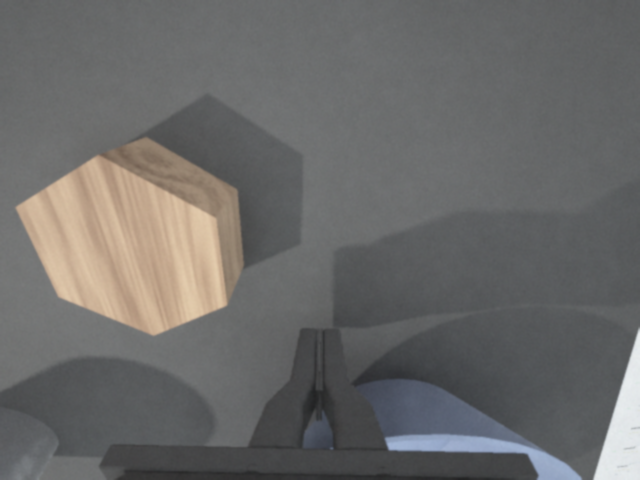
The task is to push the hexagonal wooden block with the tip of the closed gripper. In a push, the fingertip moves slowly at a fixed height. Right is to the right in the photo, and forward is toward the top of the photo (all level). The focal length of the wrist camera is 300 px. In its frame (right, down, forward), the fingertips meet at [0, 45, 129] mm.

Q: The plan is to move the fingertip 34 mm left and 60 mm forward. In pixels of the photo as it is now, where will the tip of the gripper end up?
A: [216, 216]

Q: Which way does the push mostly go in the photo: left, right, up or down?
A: up

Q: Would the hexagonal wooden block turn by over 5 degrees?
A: Yes.

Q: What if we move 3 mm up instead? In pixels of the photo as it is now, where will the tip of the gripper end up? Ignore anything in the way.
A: [319, 349]

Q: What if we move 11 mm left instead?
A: [295, 343]
